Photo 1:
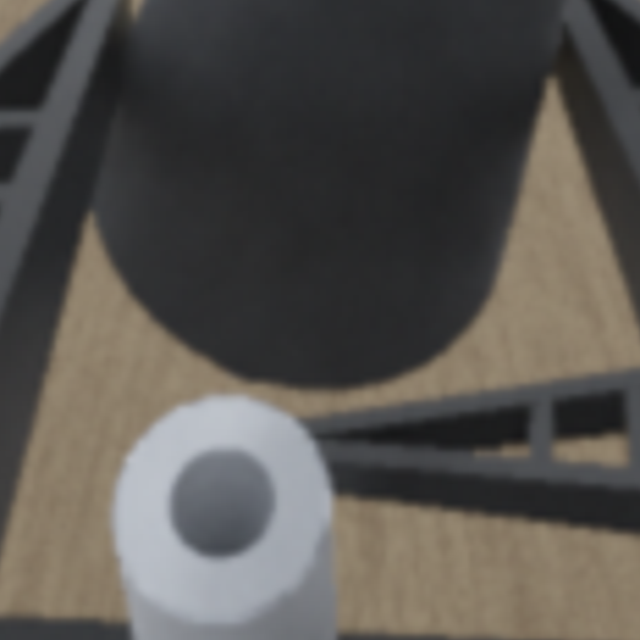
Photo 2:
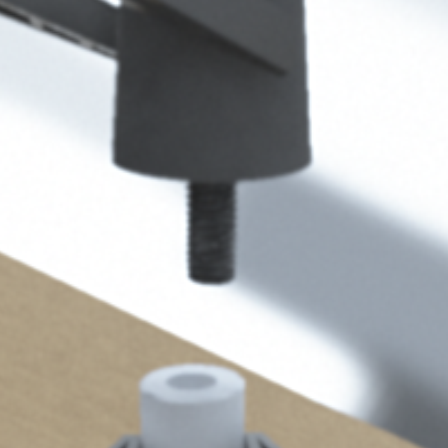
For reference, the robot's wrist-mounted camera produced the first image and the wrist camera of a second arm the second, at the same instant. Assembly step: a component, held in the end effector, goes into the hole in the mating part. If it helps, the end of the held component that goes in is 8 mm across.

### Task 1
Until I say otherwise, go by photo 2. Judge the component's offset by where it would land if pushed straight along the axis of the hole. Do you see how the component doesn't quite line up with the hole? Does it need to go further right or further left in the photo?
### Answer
It needs to go further left.
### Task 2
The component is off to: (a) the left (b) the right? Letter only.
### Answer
b
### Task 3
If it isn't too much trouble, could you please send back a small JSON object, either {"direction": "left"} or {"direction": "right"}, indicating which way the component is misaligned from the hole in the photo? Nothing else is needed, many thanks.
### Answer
{"direction": "right"}
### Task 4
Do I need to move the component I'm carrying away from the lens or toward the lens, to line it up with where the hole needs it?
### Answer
I need to move it away from the lens.
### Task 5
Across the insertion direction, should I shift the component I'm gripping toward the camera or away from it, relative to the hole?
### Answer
I should shift it away from the camera.
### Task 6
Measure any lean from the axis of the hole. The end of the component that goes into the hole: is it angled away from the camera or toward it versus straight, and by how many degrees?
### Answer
Away from the camera, 13°
